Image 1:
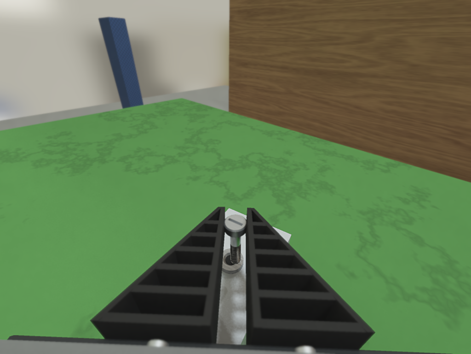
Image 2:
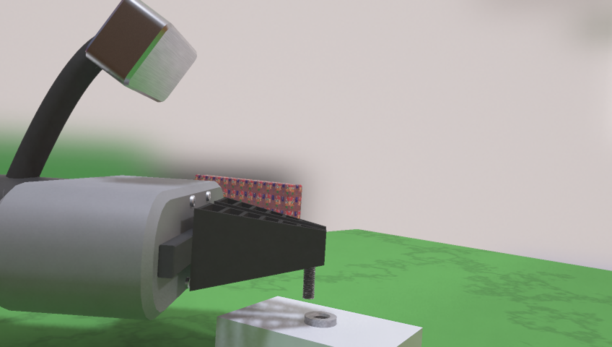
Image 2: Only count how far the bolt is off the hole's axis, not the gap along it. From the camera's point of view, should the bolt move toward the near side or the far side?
Toward the far side.

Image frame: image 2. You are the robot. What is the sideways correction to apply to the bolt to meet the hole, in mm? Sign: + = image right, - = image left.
+7 mm

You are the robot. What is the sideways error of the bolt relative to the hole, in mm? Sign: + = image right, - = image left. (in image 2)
-7 mm

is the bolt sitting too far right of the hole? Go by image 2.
no
